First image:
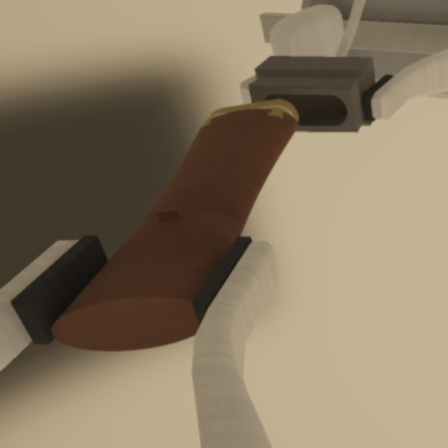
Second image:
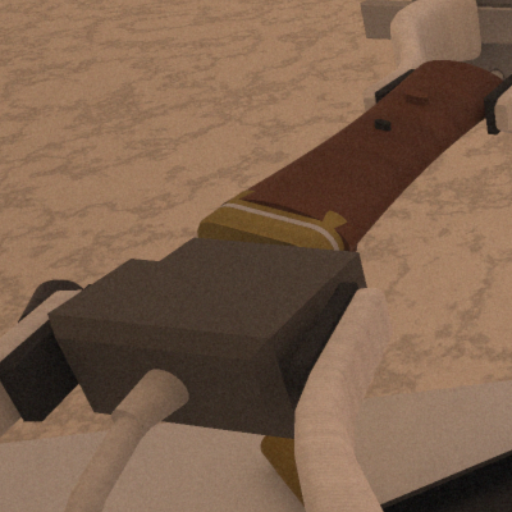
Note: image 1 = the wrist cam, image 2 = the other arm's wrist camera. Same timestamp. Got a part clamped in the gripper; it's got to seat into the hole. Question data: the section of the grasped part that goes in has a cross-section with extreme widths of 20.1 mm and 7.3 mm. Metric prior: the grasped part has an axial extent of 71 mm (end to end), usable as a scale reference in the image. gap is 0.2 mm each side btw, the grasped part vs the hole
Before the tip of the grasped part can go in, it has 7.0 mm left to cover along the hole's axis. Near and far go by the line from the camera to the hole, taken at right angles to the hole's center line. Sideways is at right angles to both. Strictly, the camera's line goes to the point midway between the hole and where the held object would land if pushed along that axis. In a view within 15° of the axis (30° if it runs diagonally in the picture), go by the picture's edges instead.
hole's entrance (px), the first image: x=304, y=110
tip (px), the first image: x=255, y=117
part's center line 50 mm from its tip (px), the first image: x=183, y=238
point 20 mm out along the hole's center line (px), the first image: x=280, y=141
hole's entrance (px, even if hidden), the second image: x=287, y=279
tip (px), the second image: x=256, y=253
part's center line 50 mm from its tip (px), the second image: x=417, y=121
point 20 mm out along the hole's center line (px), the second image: x=357, y=216
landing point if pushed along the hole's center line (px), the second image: x=226, y=276
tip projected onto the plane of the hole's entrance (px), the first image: x=265, y=107
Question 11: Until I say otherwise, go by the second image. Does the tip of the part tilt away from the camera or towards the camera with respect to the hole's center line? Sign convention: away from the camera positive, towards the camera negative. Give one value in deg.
5.5
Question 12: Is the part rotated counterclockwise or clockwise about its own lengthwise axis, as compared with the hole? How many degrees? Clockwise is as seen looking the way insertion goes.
counterclockwise, 8.4°
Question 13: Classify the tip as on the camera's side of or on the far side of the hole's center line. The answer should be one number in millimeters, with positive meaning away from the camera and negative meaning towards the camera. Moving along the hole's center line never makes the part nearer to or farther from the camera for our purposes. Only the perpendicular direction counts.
7.7
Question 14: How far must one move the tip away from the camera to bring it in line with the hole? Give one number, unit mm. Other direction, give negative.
-7.7
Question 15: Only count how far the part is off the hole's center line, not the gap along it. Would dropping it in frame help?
Yes
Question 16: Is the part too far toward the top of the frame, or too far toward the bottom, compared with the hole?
Too far toward the top
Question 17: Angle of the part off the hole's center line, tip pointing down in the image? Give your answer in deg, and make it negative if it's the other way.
0.3
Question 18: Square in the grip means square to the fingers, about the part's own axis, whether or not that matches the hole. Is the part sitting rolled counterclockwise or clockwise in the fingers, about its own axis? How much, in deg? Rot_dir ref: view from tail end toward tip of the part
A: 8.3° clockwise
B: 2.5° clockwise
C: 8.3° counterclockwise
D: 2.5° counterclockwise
C
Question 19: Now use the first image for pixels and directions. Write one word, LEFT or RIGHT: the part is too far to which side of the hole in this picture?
LEFT
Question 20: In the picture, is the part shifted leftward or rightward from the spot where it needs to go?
It's shifted leftward.
